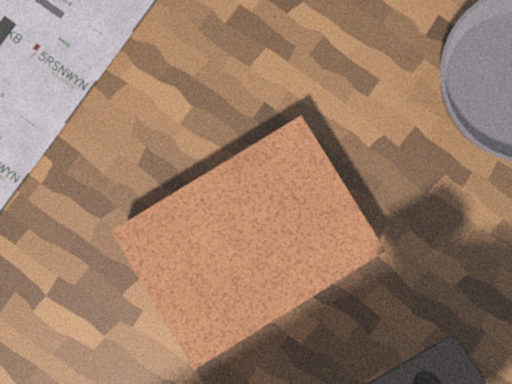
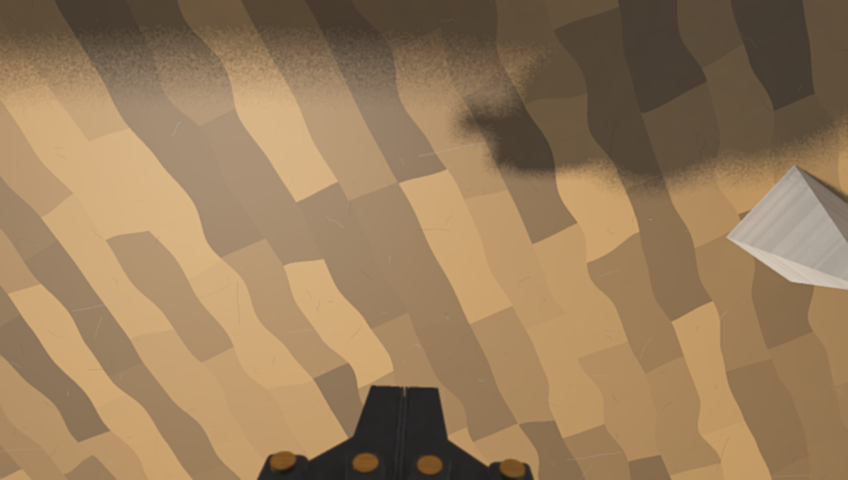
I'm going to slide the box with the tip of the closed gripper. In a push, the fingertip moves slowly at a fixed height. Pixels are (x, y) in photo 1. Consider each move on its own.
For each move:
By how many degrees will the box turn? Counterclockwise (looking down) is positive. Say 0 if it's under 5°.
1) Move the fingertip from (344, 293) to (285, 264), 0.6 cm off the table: 0
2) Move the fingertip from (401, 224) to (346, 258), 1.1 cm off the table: -15
